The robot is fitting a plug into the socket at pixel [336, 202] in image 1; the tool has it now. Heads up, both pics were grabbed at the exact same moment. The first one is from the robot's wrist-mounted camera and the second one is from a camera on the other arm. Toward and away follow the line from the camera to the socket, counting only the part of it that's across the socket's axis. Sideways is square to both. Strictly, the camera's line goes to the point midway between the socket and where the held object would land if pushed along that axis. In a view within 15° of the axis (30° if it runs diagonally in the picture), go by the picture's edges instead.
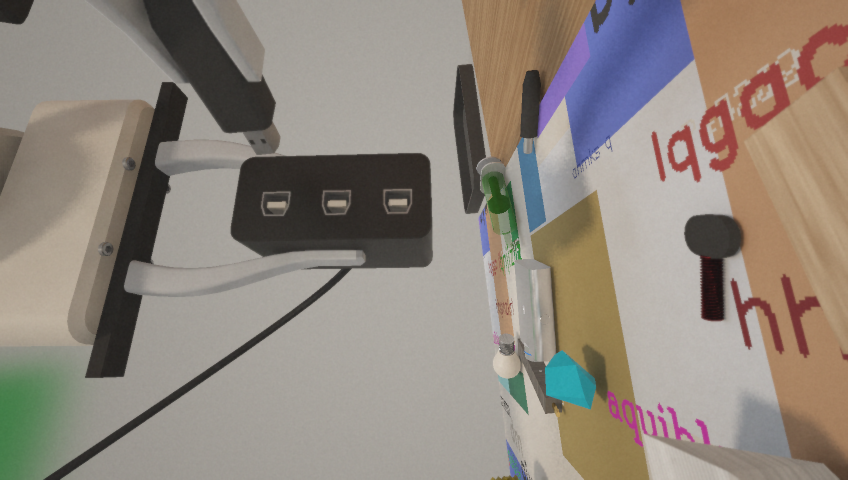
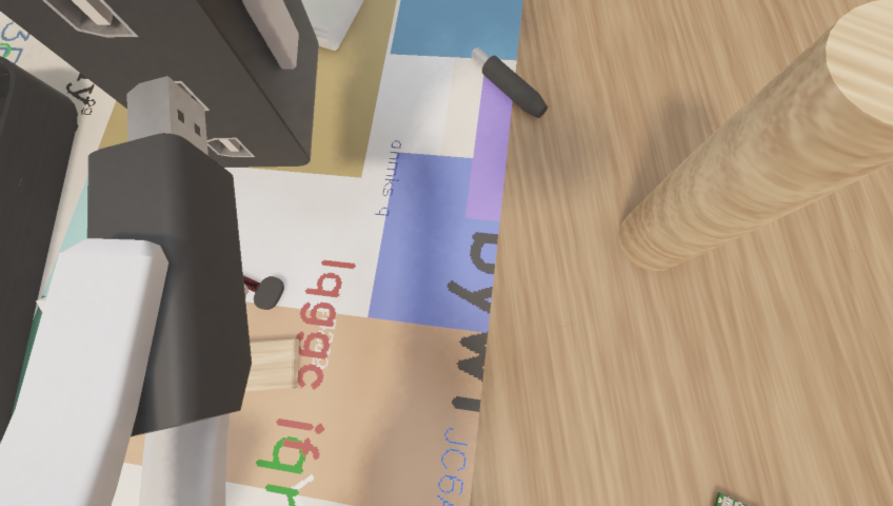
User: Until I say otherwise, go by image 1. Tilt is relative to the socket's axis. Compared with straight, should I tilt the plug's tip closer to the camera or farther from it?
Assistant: Farther from the camera.
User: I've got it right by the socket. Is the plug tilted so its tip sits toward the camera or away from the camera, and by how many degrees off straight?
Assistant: Tip toward the camera, 10.9°
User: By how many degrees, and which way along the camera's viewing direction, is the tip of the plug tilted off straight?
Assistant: 10.9° toward the camera
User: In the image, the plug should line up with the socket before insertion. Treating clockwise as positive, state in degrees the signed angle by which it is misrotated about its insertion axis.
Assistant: -4.4°
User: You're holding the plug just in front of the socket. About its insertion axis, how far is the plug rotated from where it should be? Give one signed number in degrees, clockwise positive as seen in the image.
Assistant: -4.4°
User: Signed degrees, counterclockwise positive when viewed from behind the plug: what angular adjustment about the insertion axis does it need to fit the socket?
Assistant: -4.4
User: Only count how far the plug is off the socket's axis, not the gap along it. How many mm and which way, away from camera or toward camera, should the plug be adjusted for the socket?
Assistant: 22 mm toward the camera.
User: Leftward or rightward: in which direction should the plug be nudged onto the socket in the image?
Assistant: Rightward
